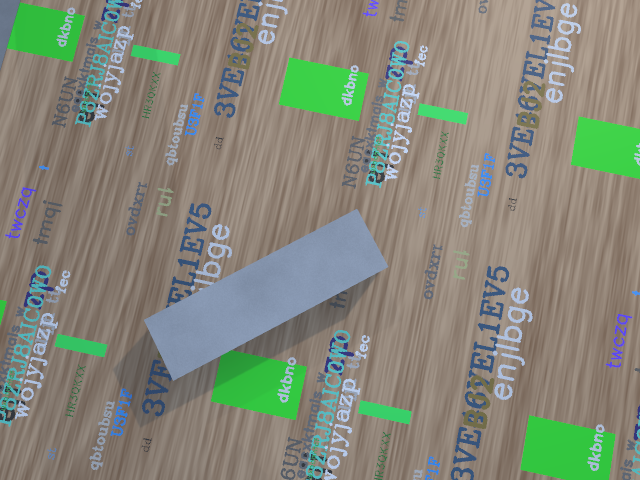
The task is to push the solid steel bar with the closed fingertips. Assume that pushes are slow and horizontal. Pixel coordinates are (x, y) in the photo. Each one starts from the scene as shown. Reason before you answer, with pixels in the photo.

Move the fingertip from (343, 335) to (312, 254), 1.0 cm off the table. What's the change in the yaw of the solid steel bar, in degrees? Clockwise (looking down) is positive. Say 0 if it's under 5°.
Center of mass: (269, 292)
Looking along the push, its line passes 3.3 cm right of the center of mass.
Pushing on the right turns it counterclockwise.
Answer: -33

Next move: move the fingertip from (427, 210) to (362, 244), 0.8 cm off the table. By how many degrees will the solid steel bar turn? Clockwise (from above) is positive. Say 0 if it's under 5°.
Center of mass: (269, 292)
The line of the push goes through the center of mass.
That leaves almost no lever to turn it.
Answer: 0

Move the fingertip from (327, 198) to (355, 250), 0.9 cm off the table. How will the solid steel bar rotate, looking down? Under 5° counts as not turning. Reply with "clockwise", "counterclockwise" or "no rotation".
Center of mass: (269, 292)
Looking along the push, its line passes 5.9 cm left of the center of mass.
Pushing on the left turns it clockwise.
Answer: clockwise
